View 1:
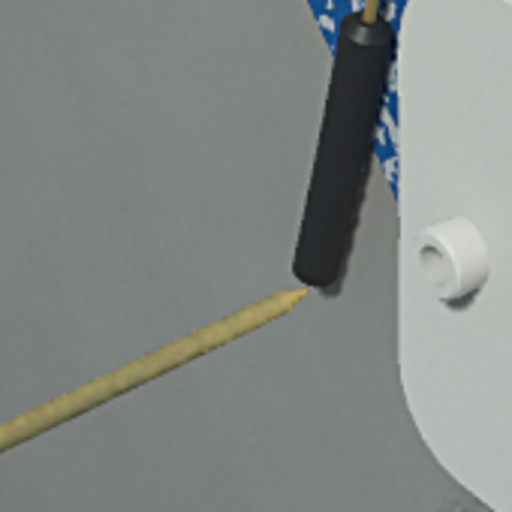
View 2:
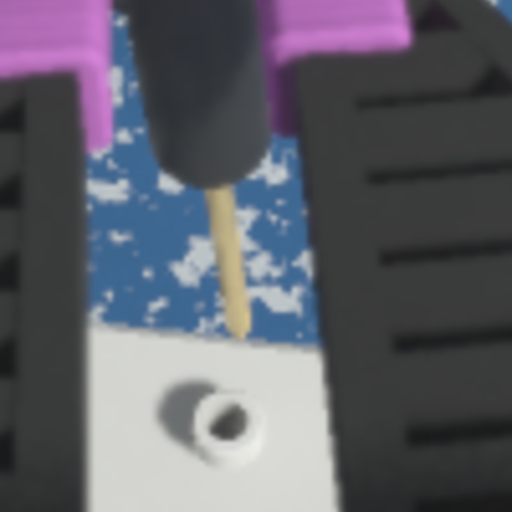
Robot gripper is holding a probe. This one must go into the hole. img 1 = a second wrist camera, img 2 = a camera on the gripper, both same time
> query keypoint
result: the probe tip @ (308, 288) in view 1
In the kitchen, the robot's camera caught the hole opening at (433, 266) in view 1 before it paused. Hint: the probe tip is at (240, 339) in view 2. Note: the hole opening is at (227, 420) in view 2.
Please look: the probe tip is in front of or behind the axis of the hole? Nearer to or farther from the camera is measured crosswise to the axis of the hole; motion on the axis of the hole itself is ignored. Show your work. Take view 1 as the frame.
View 1: leading end at (308, 288), hole at (433, 266)
View 2: leading end at (240, 339), hole at (227, 420)
Let g be the gap along the axis, d the offset away from view 1's camera, and s the offset downward in view 1
s ≈ -2.8 mm
In view 1 it looks 12.1 mm out along the axis: 0.82 g + 0.57 d + 0.01 s = 12.1
In view 2 it looks 7.7 mm out along the axis: 0.37 g + 0.82 d - 0.45 s = 7.7
Solving: g = 13.6 mm, d = 1.7 mm
=> Behind
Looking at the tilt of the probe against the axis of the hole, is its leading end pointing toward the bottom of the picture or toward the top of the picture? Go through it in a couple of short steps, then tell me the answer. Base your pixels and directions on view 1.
Leading end at (308, 288)
30 mm back along its center line: (46, 416)
If it were straight, that would be at (41, 401)
The difference has a component of 15.7 px toward the bottom of the picture
At about 11.24 px/mm, that's 15.7 / 11.24 = 1.4 mm
Its back end leans asin(1.4 / 30) = 3° that way, so its leading end points toward the top of the picture
=> Up
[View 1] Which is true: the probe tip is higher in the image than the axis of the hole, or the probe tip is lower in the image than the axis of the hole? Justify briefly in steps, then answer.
Leading end at (308, 288), hole at (433, 266)
Gap along the axis ≈ 13.5 mm
Pushed straight in, it lands at (413, 243)
Its miss has a component of 28.6 px toward the top of the picture
Scale that way ≈ 10.25 px/mm
Offset = 28.6 / 10.25 = 2.8 mm
=> Higher
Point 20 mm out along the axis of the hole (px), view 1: (274, 336)
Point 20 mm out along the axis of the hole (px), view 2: (224, 341)
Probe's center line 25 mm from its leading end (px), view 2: (223, 222)
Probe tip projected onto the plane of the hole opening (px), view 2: (241, 392)
